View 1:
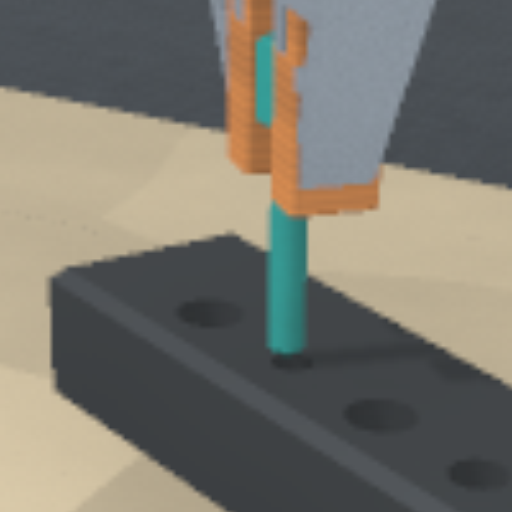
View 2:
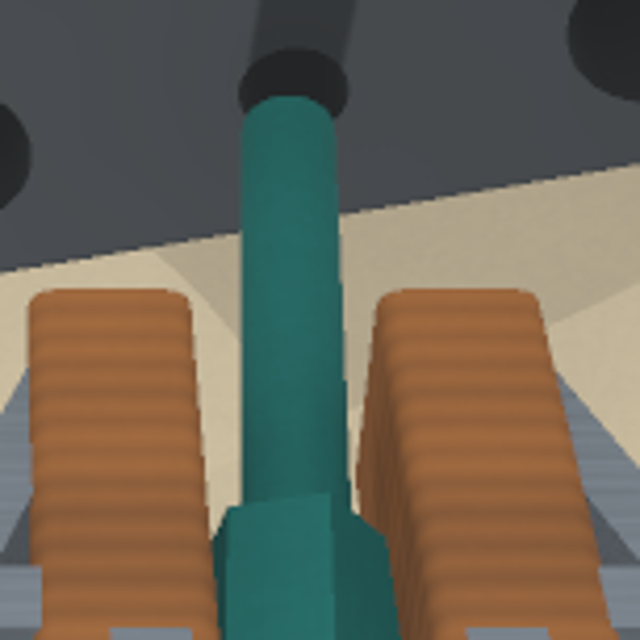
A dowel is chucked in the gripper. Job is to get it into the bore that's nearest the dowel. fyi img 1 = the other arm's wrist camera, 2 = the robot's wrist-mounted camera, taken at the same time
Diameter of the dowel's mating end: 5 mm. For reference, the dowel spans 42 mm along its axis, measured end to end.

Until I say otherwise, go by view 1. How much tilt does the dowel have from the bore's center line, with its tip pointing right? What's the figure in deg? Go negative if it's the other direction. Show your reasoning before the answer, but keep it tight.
Tip at (285, 350)
10 mm back along its center line: (287, 280)
If it were straight, that would be at (287, 282)
The difference has a component of 0.5 px left
At about 7.5 px/mm, that's 0.5 / 7.5 = 0.1 mm
Its tail end leans asin(0.1 / 10) = 1° that way, so its tip points right
=> 1
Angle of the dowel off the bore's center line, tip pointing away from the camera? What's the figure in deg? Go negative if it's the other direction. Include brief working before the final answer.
Tip at (285, 350)
10 mm back along its center line: (287, 280)
If it were straight, that would be at (287, 282)
The difference has a component of 1.5 px away from the camera
At about 2.84 px/mm, that's 1.5 / 2.84 = 0.5 mm
Its tail end leans asin(0.5 / 10) = 3° that way, so its tip points toward the camera
=> -3
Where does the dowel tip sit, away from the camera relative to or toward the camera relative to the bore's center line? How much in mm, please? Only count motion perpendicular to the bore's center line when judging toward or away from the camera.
0.0 mm
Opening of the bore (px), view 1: (292, 362)
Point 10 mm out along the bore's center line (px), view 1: (294, 294)
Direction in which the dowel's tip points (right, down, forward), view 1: [-0.09, 0.88, 0.46]
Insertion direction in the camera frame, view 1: [-0.10, 0.86, 0.50]
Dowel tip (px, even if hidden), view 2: (288, 125)
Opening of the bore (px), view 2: (293, 92)
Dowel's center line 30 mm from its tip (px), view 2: (295, 532)
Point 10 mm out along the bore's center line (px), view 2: (306, 212)
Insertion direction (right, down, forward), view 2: [0.02, -0.63, 0.78]
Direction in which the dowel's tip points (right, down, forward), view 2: [0.08, -0.61, 0.79]
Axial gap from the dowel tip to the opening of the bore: 1.8 mm
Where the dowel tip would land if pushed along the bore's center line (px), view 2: (286, 105)
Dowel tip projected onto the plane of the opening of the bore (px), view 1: (285, 361)
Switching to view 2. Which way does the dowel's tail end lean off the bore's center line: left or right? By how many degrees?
Left, 3 degrees
